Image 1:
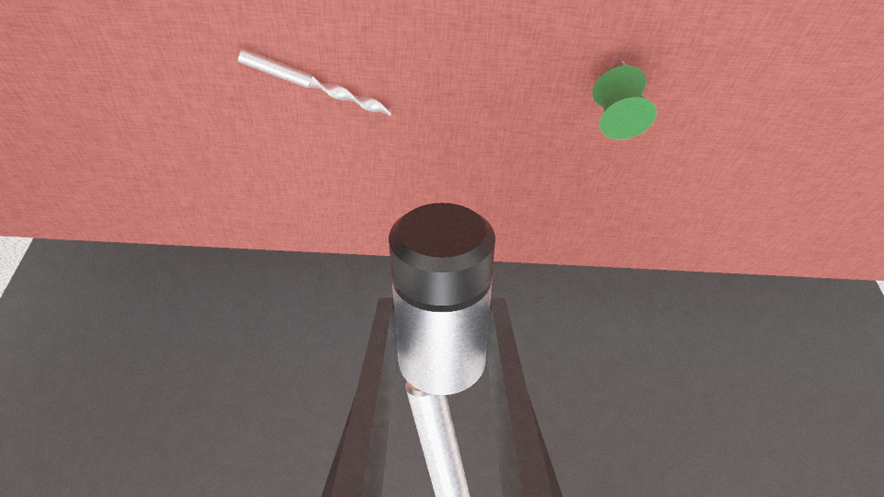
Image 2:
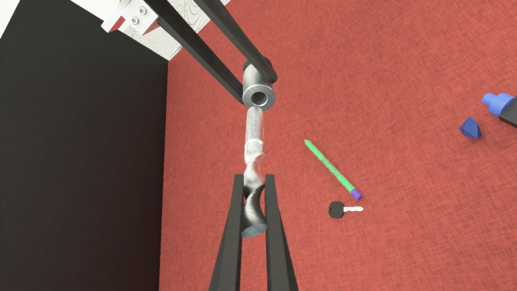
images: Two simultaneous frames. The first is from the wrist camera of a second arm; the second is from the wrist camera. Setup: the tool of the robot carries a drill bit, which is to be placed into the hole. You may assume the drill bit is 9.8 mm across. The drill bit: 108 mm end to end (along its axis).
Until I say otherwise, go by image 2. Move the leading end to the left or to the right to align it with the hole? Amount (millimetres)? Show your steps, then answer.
Leading end at (254, 113), hole at (259, 99)
Gap along the axis ≈ 9.8 mm
Pushed straight in, it lands at (254, 104)
Its miss has a component of 4.6 px to the left
Scale that way ≈ 1.55 px/mm
Offset = 4.6 / 1.55 = 3.0 mm
Answer: Right, 3.0 mm

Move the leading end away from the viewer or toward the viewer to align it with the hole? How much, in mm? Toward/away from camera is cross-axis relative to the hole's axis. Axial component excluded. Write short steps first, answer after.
Image 2: leading end at (254, 113), hole at (259, 99)
Image 1: leading end at (423, 380), hole at (442, 359)
Let g be the gap along the axis, d the offset away from image 2's camera, and s the offset to the right in image 2
s ≈ -3.0 mm
In image 2 it looks 8.6 mm out along the axis: 0.56 g + 0.83 d + 0.01 s = 8.6
In image 1 it looks 5.4 mm out along the axis: 0.62 g - 0.59 d - 0.52 s = 5.4
Solving: g = 9.8 mm, d = 3.8 mm
Answer: Toward, 3.8 mm

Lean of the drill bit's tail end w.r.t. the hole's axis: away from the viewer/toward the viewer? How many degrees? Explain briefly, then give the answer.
If it were straight, the drill bit would be seen about 37° from end-on
It's seen about 21° from end-on
Its tail end leans 37 - 21 = 16° toward the viewer, so its leading end points away from the viewer
Answer: Toward, 16°

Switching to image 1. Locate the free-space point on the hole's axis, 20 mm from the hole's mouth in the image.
(442, 406)

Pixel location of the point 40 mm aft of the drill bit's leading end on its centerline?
(449, 484)

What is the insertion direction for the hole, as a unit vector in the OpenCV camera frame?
[0.00, -0.76, -0.65]

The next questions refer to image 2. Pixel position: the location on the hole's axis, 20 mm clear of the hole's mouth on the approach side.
(259, 118)

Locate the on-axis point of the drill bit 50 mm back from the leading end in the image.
(254, 149)

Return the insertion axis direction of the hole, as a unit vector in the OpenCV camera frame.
[-0.02, -0.67, 0.74]

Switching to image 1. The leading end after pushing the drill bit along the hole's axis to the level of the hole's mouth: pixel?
(422, 356)
